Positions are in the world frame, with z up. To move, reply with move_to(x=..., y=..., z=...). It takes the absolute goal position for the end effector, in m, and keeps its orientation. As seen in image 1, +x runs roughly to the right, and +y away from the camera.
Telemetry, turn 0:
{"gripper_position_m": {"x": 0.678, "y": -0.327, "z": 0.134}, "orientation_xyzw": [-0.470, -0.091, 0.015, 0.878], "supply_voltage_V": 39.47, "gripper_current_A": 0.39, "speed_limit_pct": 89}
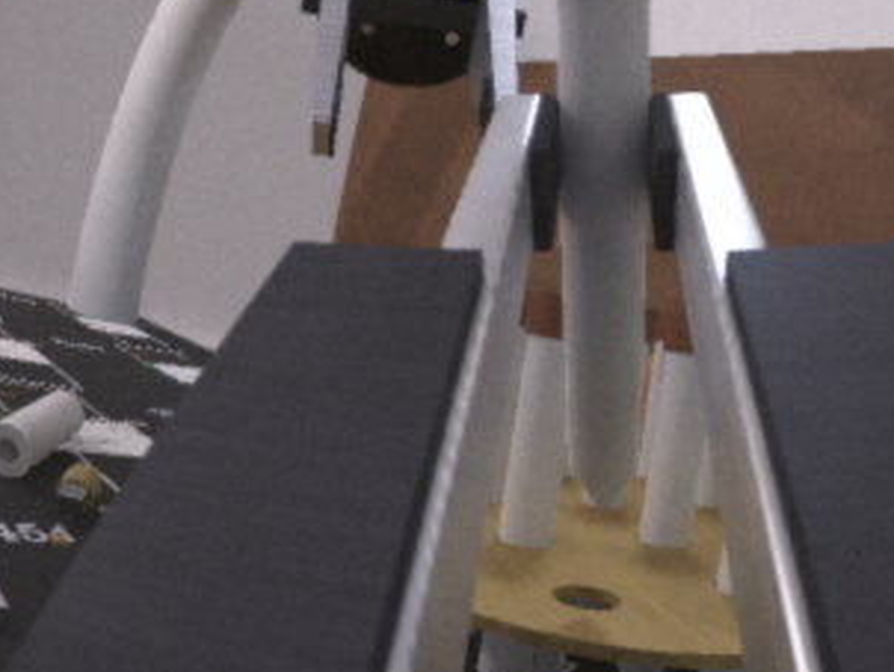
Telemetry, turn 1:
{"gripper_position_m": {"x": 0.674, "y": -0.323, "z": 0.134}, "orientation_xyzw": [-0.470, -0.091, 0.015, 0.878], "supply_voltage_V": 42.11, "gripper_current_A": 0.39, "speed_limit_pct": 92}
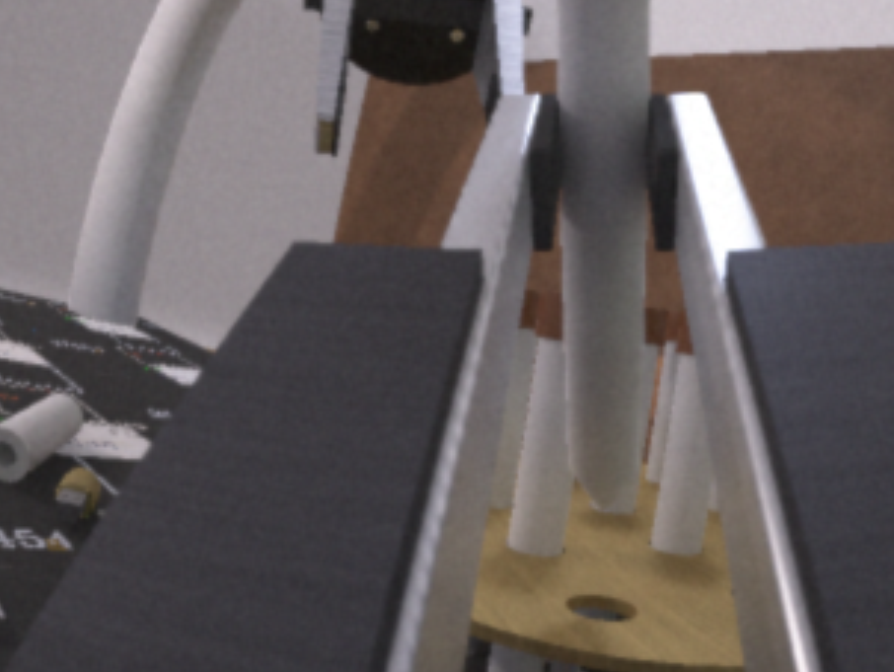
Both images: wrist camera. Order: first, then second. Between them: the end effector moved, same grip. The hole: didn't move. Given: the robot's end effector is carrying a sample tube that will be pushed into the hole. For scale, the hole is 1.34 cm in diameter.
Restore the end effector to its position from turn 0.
move_to(x=0.678, y=-0.327, z=0.134)
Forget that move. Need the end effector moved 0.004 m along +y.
move_to(x=0.674, y=-0.319, z=0.134)
